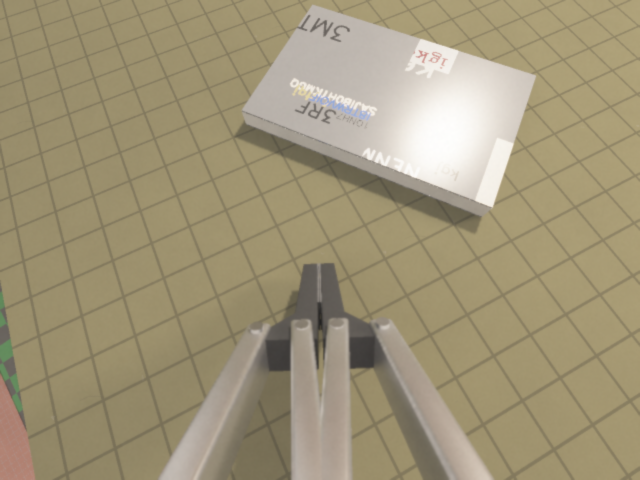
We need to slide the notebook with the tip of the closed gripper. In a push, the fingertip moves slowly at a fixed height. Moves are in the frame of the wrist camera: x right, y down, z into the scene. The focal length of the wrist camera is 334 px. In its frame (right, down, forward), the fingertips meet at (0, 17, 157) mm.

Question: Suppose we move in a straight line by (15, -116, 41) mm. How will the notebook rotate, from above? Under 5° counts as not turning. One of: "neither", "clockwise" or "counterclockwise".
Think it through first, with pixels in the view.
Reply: The push goes from (319, 276) to (344, 72).
In the view, it goes mostly up.
The center of mass is at (388, 100).
The push's line passes left of the center of mass.
Pushing up, left of the center of mass, turns it clockwise.
Answer: clockwise
